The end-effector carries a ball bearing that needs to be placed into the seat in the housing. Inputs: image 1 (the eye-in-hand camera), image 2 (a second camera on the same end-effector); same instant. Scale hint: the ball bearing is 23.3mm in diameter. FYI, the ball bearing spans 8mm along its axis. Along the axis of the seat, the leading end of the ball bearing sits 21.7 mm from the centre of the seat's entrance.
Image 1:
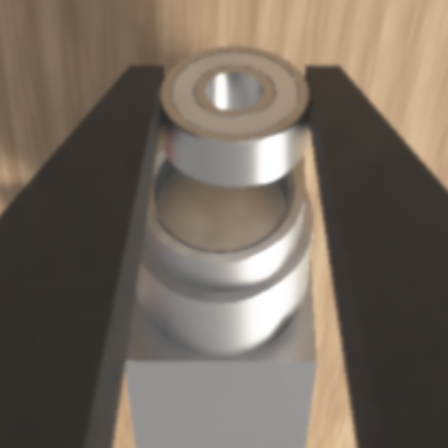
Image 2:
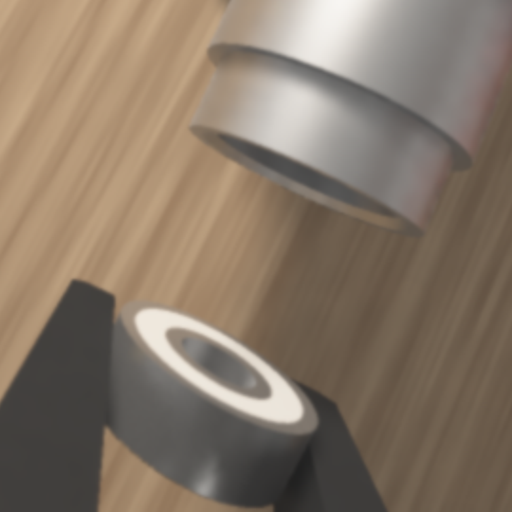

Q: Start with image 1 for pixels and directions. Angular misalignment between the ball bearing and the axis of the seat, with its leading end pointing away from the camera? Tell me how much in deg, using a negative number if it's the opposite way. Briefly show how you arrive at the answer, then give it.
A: If it were straight, the ball bearing would be seen about 36° from end-on
It's seen about 49° from end-on
Its tail end leans 49 - 36 = 13° further from the camera, so its leading end points nearer to the camera
Final answer: -13

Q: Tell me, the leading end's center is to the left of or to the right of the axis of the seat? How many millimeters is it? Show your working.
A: Leading end at (234, 132), seat at (221, 184)
Gap along the axis ≈ 21.7 mm
Pushed straight in, it lands at (233, 209)
Its miss has a component of 12.7 px to the right
Scale that way ≈ 5.78 px/mm
Offset = 12.7 / 5.78 = 2.2 mm
Final answer: 2.2 mm right

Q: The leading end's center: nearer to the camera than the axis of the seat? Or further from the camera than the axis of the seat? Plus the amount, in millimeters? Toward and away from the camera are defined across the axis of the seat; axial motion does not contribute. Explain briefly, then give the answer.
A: Image 1: leading end at (234, 132), seat at (221, 184)
Image 2: leading end at (218, 362), seat at (302, 181)
Let g be the gap along the axis, d the offset away from image 1's camera, and s the offset to the right in image 1
s ≈ 2.2 mm
In image 1 it looks 7.8 mm out along the axis: 0.55 g + 0.84 d - 0.01 s = 7.8
In image 2 it looks 20.9 mm out along the axis: 0.99 g + 0.12 d - 0.04 s = 20.9
Solving: g = 21.8 mm, d = -5.0 mm
Final answer: 5.0 mm nearer

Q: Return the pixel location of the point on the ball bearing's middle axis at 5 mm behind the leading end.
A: (234, 107)

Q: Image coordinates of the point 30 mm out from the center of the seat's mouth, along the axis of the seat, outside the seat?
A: (220, 74)

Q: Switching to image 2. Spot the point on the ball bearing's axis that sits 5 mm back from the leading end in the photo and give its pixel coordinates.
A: (196, 403)

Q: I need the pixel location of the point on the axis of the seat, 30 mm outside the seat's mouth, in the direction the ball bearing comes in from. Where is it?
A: (192, 433)

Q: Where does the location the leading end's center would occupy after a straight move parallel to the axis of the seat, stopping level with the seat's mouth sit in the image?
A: (300, 174)
